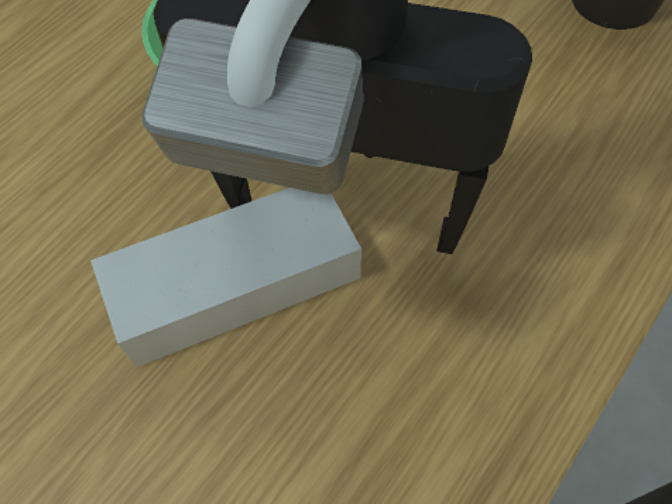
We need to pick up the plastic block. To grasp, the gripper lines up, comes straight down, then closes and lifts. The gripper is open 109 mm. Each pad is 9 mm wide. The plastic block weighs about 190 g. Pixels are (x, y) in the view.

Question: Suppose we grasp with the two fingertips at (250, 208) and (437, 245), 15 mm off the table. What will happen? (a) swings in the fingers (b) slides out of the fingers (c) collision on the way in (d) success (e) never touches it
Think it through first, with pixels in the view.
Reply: Way in: clear.
The fingers overlap it by 16 mm from their tips.
They meet a corner or a slope.
That's too steep for friction to hold.
Answer: b
